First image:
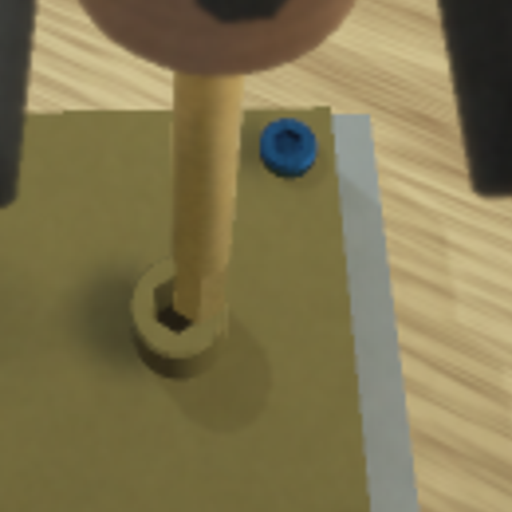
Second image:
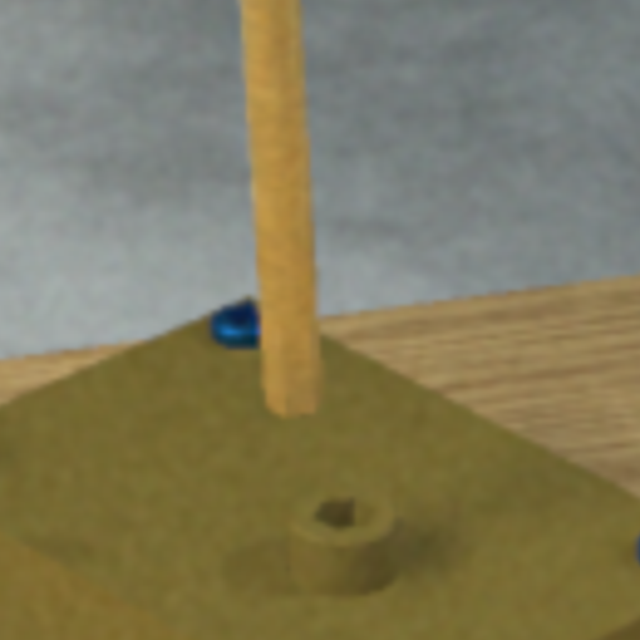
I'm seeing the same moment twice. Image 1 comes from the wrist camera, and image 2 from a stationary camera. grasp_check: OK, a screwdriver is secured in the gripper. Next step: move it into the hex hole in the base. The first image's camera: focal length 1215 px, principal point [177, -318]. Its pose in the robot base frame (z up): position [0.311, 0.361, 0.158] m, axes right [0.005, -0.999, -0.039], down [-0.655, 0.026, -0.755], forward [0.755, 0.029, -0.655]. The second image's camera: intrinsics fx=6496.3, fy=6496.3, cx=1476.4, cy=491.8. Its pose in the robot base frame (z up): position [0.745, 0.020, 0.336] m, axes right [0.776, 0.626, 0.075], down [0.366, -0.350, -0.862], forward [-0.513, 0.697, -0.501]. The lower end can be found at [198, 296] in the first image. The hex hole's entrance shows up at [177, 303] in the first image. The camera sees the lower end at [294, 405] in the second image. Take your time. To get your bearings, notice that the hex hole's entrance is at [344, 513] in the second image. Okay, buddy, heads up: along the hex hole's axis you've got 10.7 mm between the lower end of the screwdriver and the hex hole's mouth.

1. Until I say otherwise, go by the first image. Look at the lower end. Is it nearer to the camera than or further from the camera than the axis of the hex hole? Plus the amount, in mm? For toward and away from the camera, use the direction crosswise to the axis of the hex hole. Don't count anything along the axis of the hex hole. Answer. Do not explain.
Nearer, 4 mm

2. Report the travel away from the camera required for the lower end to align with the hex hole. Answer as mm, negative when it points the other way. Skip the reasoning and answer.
4

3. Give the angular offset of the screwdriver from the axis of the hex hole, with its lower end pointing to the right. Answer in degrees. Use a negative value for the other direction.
-3

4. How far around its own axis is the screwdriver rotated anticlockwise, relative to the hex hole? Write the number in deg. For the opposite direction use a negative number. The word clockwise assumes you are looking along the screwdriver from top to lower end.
0
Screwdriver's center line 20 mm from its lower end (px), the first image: [203, 193]
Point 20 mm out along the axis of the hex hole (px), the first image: [169, 210]
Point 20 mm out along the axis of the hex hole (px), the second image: [341, 320]
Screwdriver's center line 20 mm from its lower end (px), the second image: [283, 212]
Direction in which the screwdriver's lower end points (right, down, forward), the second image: [-0.05, 0.84, 0.53]
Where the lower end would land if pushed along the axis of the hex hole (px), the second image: [296, 507]
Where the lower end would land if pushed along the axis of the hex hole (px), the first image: [201, 342]
